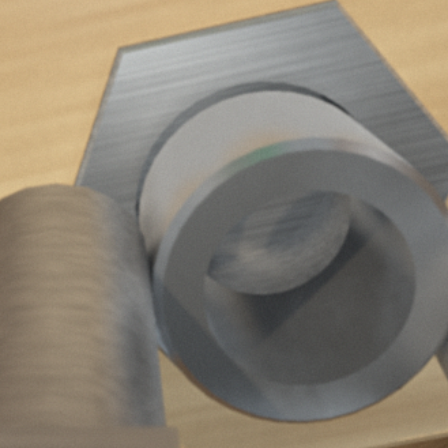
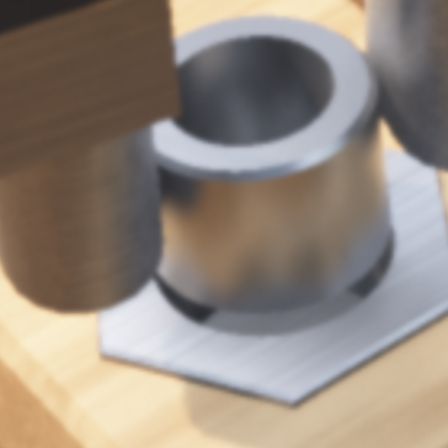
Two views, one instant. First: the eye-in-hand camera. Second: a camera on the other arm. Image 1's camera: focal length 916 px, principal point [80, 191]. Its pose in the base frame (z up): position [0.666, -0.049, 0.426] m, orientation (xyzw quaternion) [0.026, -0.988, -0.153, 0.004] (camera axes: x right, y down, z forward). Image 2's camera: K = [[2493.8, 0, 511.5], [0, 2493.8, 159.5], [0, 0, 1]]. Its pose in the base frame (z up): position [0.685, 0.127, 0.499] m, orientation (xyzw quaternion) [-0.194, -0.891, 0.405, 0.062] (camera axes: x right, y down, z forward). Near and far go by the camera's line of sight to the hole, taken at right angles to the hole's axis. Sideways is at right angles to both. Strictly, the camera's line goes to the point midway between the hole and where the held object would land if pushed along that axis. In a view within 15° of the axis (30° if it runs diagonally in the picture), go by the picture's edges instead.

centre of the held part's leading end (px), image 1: [265, 215]
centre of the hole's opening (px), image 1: [259, 204]
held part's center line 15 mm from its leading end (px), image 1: [308, 290]
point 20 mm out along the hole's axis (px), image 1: [318, 303]
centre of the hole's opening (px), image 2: [273, 248]
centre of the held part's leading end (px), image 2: [270, 226]
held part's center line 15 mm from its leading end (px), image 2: [249, 91]
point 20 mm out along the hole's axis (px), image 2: [245, 68]
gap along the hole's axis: 2.7 mm
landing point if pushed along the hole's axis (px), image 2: [273, 249]
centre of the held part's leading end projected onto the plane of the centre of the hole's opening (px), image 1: [259, 205]
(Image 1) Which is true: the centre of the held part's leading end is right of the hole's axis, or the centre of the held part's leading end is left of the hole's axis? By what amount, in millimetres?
left, 0.1 mm
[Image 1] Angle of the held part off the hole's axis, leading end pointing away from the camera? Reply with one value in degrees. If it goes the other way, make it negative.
-0.1
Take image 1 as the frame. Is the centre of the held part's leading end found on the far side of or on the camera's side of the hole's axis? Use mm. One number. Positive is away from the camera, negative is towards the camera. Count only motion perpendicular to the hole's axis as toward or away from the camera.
0.1
